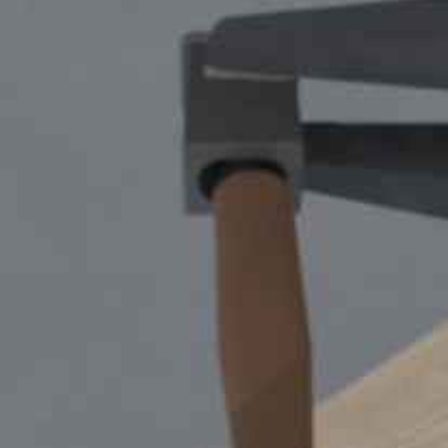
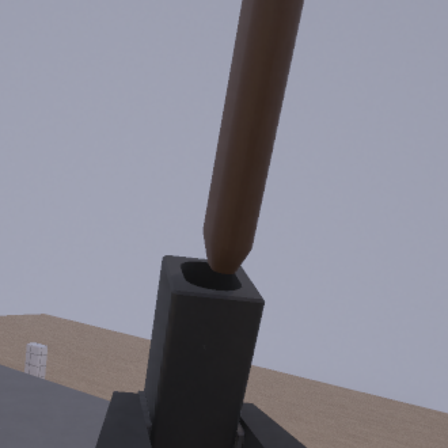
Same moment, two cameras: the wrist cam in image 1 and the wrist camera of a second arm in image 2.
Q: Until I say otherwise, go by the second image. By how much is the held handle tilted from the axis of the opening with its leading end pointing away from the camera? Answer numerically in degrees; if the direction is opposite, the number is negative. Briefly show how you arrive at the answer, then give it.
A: If it were straight, the held handle would be seen about 75° from end-on
It's seen about 74° from end-on
Its rear end leans 75 - 74 = 1° toward the camera, so its leading end points away from the camera
=> 1
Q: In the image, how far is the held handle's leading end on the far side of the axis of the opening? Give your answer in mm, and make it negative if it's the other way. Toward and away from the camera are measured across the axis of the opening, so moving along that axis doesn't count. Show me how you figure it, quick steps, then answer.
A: The second image: leading end at x=221, y=266, opening at x=210, y=275
The first image: leading end at x=251, y=181, opening at x=242, y=181
Let g be the gap along the axis, d the offset away from the second image's camera, and s the offset to the right in the second image
s ≈ 1.4 mm
In the second image it looks 1.5 mm out along the axis: 0.96 g + 0.27 d = 1.5
In the first image it looks 1.3 mm across the axis (right is positive): -0.97 d + 0.23 s = 1.3
Solving: g = 1.8 mm, d = -1.0 mm
=> -1.0
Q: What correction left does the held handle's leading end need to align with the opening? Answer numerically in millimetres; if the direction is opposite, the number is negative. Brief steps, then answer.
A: Leading end at x=221, y=266, opening at x=210, y=275
Gap along the axis ≈ 1.8 mm
Pushed straight in, it lands at x=219, y=278
Its miss has a component of 9.6 px right
Scale that way ≈ 6.87 px/mm
Offset = 9.6 / 6.87 = 1.4 mm
=> 1.4
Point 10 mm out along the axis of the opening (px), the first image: x=243, y=217
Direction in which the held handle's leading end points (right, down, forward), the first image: [0.00, -0.69, 0.72]
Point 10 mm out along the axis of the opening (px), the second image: x=221, y=206
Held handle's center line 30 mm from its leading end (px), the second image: x=266, y=31
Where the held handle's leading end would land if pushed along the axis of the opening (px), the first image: x=251, y=175
